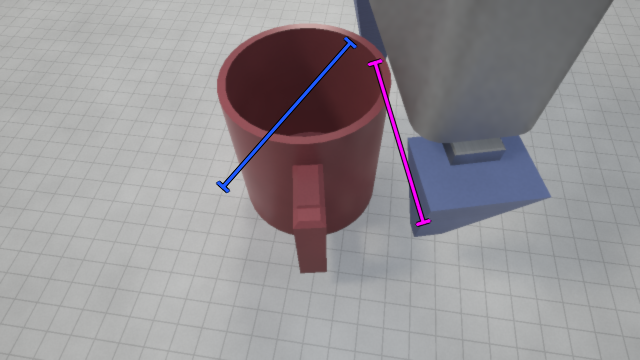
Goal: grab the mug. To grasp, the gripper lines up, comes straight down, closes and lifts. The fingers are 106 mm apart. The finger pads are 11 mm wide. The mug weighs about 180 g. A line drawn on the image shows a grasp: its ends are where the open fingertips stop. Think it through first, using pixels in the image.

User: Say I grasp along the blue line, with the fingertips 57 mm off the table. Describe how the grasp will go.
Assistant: Open fingertips: [223, 186] and [350, 42]
Way in: clear.
The fingers overlap it by 21 mm from their tips.
Width at the pads: 72 mm
Once gripped, the pads press on it head-on.
Weight: about 180 g
Center of mass: [308, 153], 11 mm horizontally from the middle of where it's gripped
The pads can hold that.
Answer: It's held firmly, and lifts cleanly.
